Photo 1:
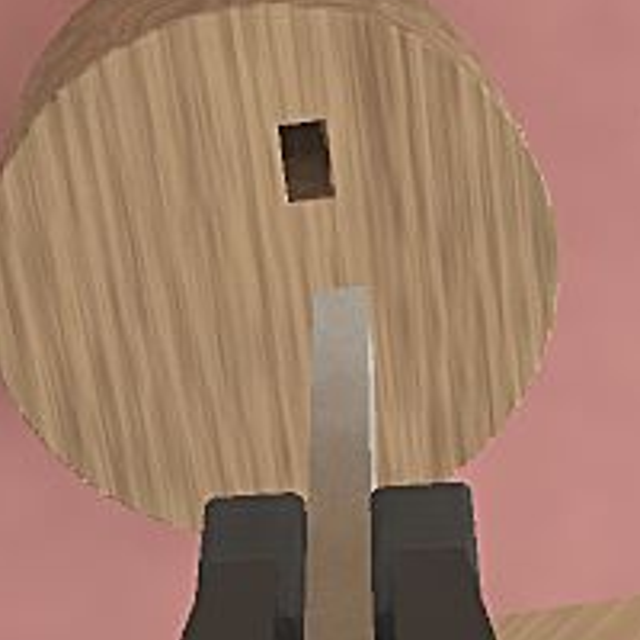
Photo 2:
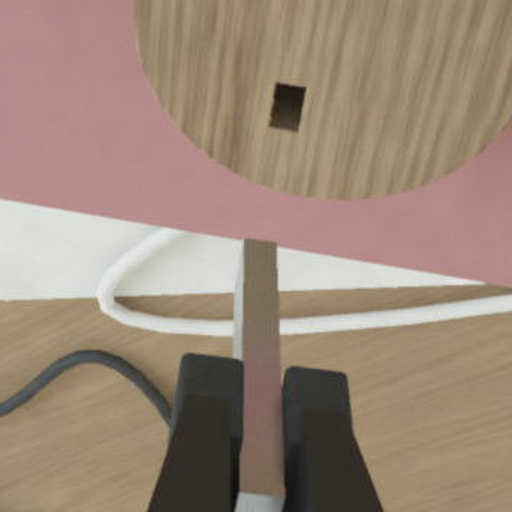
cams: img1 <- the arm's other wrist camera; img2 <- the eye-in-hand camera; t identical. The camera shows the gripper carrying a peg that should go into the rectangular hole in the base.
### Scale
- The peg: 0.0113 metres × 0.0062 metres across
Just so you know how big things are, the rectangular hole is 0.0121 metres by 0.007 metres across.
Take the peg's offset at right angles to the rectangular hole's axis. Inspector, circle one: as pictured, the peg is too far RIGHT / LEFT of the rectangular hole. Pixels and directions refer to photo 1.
Right
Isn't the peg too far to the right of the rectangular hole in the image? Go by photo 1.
Yes
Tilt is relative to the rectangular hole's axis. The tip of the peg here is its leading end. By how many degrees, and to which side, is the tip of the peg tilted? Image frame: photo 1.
6.2° to the right
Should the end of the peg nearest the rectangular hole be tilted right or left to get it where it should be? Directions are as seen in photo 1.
left
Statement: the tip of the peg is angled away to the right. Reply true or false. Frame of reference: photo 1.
true
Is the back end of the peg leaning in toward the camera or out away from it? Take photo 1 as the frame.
away
